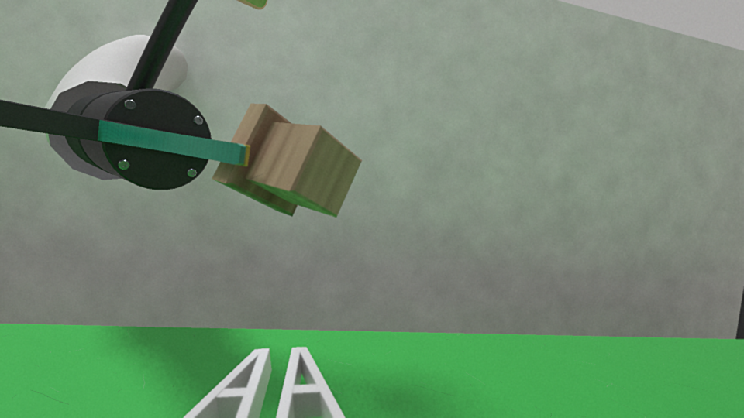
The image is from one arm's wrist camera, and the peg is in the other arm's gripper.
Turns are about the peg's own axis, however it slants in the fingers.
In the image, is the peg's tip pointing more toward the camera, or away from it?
toward

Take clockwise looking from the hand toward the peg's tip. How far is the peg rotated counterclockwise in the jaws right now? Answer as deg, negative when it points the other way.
20
